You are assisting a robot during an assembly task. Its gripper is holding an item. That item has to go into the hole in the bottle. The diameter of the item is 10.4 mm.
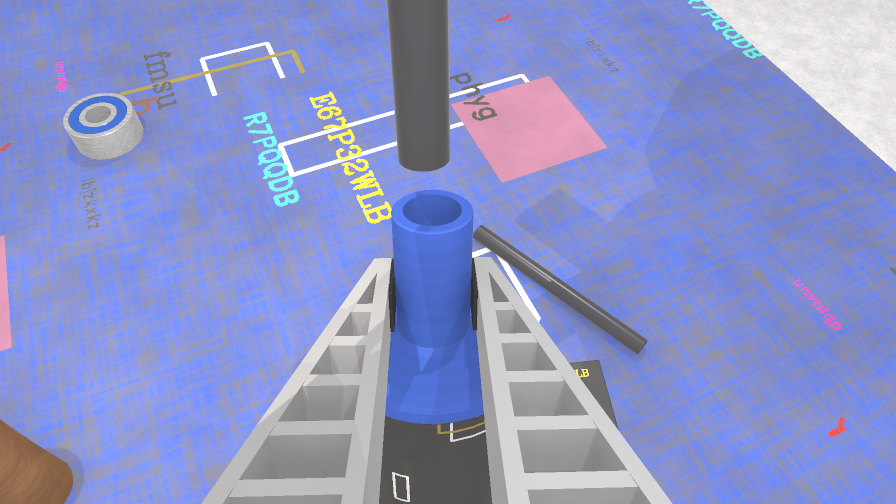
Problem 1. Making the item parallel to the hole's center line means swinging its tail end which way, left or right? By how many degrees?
1.1° right
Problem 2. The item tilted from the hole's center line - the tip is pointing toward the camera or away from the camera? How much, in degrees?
3.9° away
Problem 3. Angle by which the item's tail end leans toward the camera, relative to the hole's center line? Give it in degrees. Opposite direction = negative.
+3.9
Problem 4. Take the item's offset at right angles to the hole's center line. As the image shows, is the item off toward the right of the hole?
No
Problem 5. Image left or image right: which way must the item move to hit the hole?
Image right
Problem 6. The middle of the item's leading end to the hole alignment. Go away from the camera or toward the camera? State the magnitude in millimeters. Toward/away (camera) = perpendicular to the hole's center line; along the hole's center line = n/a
3.1 mm toward
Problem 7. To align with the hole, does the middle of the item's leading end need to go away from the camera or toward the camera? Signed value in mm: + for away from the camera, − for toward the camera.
-3.1
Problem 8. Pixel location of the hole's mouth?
[432, 209]
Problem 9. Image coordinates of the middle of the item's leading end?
[424, 157]
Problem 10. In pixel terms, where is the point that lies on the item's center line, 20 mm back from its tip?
[420, 61]
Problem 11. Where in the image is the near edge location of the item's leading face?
[424, 171]
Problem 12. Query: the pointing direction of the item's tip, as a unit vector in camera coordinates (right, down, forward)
[0.00, 0.77, 0.64]
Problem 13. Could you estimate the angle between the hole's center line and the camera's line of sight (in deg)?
57.8
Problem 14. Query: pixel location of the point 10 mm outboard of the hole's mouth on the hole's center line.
[431, 166]
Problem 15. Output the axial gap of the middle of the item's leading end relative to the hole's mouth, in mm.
10.3
